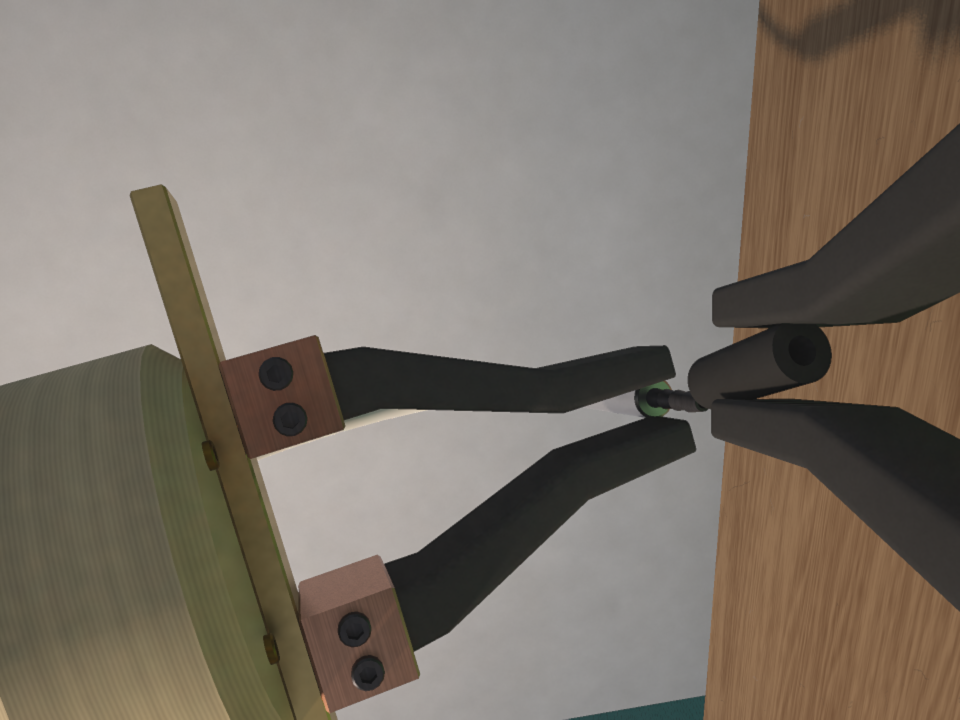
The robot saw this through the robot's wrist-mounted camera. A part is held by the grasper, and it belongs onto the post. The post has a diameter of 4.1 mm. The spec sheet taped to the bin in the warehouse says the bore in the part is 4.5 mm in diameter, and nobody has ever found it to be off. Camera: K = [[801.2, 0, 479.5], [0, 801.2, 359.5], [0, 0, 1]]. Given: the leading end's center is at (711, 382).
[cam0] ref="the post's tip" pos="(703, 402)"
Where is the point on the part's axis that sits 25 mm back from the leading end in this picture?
(795, 353)
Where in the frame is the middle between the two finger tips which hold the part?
(757, 363)
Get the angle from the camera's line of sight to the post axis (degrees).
29°
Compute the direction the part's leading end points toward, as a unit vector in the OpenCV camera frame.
[-0.22, 0.20, 0.95]
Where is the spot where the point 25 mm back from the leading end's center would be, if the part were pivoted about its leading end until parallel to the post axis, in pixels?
(798, 387)
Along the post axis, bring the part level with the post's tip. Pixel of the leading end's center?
(701, 382)
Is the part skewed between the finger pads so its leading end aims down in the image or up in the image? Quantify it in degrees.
down, 12°
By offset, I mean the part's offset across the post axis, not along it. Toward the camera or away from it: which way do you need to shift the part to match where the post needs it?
Away
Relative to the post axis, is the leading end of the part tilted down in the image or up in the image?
down
